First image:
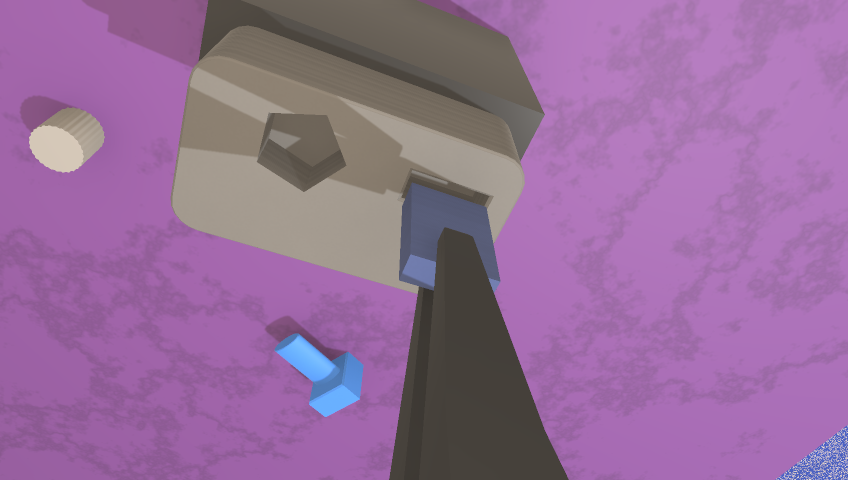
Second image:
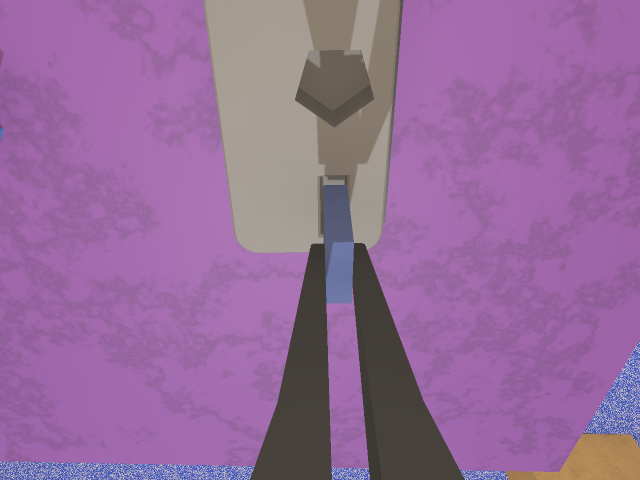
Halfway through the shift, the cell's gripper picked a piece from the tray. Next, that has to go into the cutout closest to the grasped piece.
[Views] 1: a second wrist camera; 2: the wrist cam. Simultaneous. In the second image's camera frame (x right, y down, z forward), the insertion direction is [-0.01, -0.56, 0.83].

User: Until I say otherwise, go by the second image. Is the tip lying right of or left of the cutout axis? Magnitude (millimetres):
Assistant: Right, 0.3 mm
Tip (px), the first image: x=444, y=206
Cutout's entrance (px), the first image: x=445, y=198
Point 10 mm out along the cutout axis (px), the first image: x=446, y=216
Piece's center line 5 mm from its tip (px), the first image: x=445, y=215
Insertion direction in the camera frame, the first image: [-0.01, -0.56, 0.83]
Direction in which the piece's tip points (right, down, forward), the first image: [-0.01, -0.56, 0.83]
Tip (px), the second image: x=334, y=213
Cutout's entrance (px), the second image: x=333, y=207
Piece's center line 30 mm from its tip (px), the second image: x=338, y=265
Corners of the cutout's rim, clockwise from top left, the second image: x=320, y=177, x=347, y=177, x=346, y=235, x=320, y=235
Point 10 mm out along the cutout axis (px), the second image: x=334, y=222
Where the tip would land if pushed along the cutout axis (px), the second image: x=334, y=205
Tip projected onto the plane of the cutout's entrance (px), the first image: x=443, y=196
